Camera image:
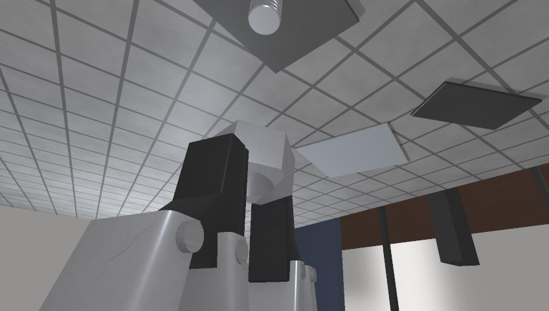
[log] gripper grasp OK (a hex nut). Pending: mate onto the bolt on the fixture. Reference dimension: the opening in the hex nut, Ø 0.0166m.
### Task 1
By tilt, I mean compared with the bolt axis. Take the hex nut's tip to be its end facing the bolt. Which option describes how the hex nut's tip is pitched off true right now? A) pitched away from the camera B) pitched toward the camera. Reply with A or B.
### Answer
A
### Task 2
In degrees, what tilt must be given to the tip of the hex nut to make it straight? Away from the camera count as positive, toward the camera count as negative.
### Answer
-6°
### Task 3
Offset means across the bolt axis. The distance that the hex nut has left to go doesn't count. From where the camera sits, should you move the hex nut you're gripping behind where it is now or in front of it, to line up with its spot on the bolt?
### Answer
Behind
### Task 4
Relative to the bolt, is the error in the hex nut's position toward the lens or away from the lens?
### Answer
Toward the lens
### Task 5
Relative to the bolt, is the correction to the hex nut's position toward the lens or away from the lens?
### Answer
Away from the lens
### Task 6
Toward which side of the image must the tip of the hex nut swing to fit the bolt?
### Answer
Left
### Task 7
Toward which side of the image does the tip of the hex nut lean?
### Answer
Right
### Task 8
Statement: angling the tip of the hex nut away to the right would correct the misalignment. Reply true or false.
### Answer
false
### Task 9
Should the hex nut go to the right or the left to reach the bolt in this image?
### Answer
The left
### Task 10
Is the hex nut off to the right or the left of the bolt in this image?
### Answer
The right
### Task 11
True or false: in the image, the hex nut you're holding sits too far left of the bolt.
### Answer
False
